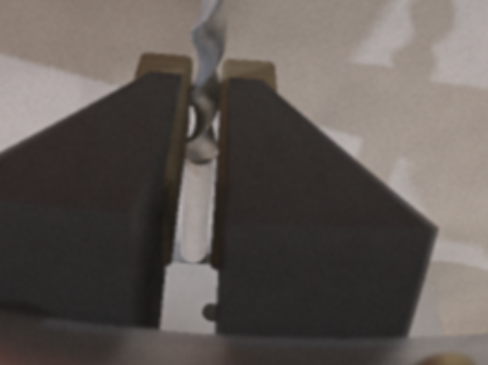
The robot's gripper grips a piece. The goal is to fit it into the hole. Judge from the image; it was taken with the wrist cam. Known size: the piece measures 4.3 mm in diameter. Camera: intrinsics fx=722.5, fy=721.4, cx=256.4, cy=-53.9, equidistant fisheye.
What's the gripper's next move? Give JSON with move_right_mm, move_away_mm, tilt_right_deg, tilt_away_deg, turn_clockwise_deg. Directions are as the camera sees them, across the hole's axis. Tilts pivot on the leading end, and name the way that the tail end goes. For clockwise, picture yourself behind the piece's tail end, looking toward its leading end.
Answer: {"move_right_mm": 4.7, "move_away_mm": 2.8, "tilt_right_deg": 0, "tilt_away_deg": 0, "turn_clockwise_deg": 0}
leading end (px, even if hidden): [193, 252]
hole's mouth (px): [212, 312]
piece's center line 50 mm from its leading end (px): [206, 60]
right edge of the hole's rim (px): [223, 313]
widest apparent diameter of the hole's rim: 22 px
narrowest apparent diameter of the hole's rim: 19 px
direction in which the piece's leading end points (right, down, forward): [-0.10, 0.77, 0.62]
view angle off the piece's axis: 27°
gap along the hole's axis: 34 mm
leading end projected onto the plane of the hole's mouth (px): [189, 321]
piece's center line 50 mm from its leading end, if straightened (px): [206, 60]
